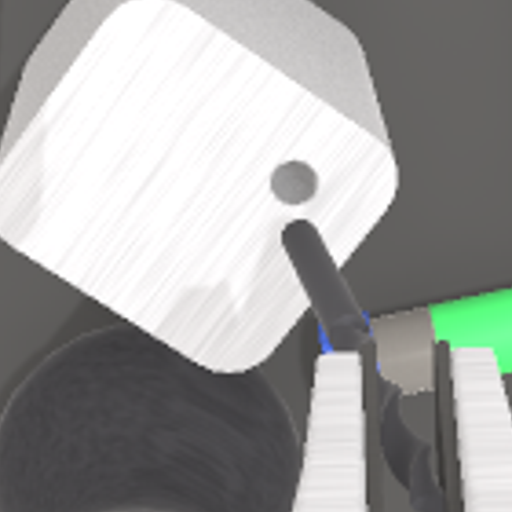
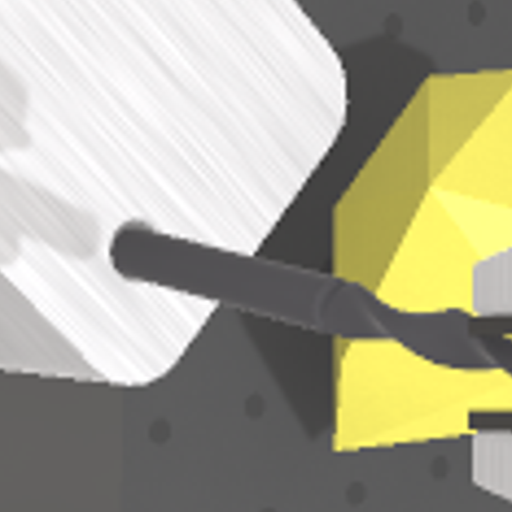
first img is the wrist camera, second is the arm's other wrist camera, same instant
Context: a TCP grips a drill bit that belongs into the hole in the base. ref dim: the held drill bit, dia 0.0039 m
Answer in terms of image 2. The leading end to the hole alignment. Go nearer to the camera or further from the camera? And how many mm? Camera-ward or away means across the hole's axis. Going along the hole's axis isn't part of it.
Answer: Further, 4 mm
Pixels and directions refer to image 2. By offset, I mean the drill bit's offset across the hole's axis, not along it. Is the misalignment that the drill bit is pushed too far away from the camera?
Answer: No
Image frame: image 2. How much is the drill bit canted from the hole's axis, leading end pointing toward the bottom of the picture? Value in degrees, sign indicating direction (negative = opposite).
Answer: -8
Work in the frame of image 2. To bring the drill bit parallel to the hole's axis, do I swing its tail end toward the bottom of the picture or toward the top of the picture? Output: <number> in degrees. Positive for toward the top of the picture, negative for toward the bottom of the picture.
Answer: 8
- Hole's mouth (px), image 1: [294, 184]
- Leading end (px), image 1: [299, 235]
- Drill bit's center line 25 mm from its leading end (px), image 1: [349, 336]
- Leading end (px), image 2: [128, 250]
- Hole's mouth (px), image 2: [137, 250]
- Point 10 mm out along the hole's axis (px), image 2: [213, 252]
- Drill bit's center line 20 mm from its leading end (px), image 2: [292, 294]
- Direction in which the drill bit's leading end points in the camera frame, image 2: [-0.53, -0.20, 0.82]
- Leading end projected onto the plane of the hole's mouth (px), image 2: [96, 249]
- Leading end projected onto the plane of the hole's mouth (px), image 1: [296, 219]
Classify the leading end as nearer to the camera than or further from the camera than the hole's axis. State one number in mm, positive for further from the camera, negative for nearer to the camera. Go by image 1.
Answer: 4
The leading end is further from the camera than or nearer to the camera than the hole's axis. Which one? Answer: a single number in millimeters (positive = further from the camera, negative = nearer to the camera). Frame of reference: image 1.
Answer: 4
